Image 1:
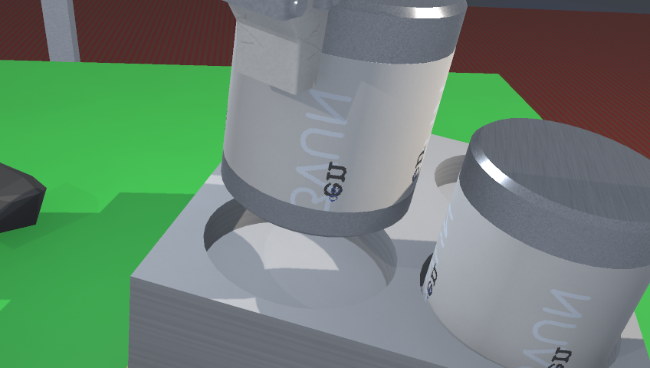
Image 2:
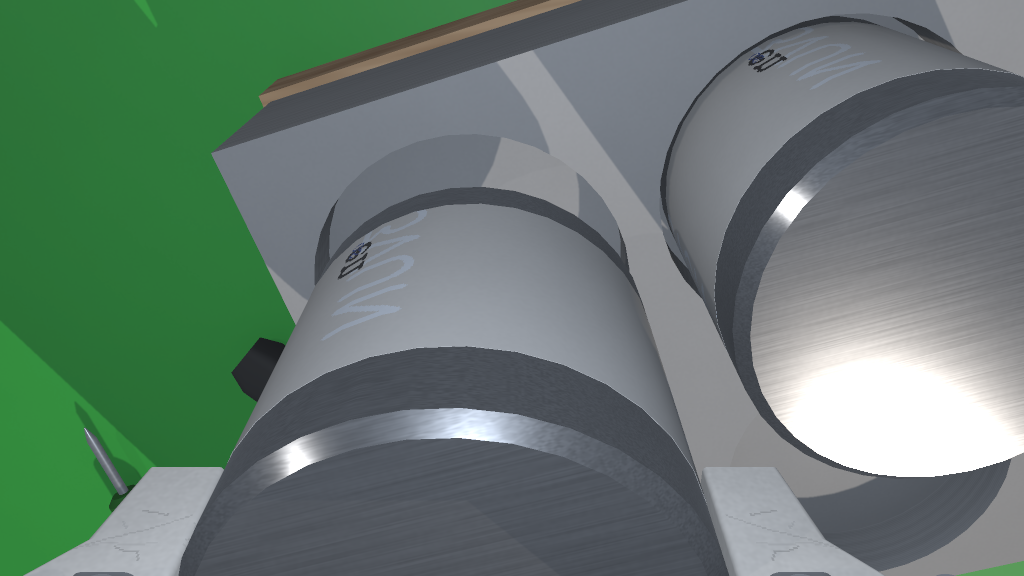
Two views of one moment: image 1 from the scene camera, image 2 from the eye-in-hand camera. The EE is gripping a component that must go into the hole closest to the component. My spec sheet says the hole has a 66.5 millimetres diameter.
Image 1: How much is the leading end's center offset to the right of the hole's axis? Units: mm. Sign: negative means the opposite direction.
1
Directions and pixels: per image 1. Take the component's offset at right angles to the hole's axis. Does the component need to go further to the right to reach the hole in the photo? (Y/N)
N
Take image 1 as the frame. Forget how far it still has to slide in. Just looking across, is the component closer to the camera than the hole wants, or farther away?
farther away
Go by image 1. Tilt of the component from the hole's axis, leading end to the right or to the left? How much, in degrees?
0°
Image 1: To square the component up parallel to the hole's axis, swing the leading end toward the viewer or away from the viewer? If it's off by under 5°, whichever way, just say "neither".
neither
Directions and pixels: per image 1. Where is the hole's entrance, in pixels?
[302, 241]
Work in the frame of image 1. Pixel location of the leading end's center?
[316, 184]
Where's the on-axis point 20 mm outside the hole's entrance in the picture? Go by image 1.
[311, 192]
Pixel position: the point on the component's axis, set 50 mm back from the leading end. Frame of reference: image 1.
[345, 36]
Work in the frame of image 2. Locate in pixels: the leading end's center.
[478, 342]
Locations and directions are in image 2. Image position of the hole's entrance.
[472, 288]
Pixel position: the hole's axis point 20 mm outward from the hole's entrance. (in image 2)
[467, 335]
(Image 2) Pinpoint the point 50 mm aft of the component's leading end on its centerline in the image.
[463, 534]
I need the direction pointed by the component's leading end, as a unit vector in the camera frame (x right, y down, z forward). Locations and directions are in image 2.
[0.00, -0.44, 0.90]
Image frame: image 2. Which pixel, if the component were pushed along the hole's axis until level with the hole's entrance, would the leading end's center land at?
[482, 288]
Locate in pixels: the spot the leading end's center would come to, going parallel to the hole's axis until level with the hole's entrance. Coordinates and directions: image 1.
[305, 239]
